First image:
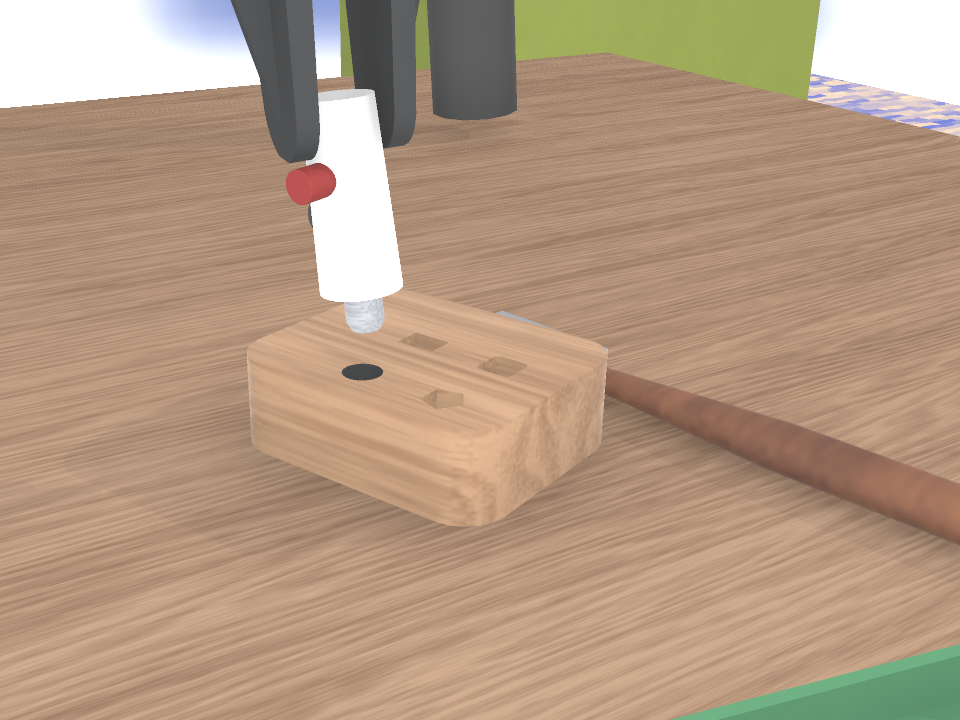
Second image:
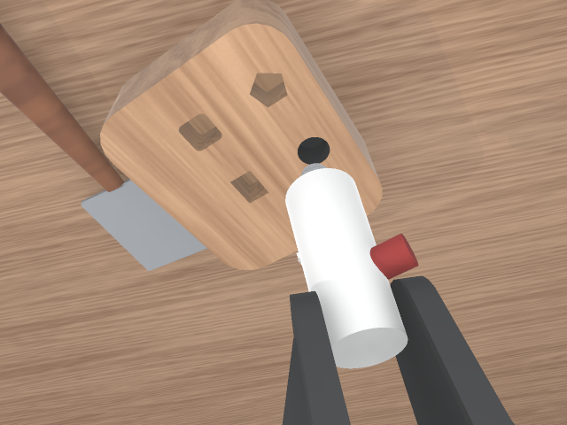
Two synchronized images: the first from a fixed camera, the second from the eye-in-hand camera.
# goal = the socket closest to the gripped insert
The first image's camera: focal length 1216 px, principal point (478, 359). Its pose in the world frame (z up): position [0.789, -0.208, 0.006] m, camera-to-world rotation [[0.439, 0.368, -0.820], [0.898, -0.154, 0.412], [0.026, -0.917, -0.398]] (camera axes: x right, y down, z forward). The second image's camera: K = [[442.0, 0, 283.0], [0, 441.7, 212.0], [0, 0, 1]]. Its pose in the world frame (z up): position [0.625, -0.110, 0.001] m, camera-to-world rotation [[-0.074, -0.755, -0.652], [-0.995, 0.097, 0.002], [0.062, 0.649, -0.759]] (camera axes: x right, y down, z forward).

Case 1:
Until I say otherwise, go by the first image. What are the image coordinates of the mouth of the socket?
(362, 371)
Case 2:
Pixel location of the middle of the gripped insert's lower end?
(366, 328)
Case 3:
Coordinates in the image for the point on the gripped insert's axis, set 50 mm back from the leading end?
(337, 100)
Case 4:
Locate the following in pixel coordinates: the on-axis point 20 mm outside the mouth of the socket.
(361, 287)
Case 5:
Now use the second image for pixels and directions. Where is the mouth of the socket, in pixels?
(313, 151)
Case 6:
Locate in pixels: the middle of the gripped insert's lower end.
(313, 172)
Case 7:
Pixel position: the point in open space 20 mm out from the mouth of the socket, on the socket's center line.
(322, 194)
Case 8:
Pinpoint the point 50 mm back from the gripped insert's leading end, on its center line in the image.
(365, 344)
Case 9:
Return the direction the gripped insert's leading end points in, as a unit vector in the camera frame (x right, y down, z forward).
[-0.15, -0.71, 0.69]
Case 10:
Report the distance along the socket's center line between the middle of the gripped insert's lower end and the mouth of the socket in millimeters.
10.4 mm
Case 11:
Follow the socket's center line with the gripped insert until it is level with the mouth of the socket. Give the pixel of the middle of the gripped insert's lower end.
(309, 151)
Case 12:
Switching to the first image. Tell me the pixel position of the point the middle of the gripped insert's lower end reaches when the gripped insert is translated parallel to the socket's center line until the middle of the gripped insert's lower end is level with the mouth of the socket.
(367, 371)
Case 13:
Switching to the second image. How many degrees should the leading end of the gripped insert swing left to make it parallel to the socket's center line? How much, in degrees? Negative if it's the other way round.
-4
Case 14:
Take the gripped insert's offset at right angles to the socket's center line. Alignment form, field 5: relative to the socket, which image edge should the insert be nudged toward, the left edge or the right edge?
Right edge
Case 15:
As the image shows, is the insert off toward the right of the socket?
No
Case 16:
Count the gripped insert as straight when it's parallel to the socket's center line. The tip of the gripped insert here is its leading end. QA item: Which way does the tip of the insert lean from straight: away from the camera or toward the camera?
The tip leans 6° toward the camera.
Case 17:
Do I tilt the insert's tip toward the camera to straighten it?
No.
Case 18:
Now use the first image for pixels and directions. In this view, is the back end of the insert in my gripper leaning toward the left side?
Yes
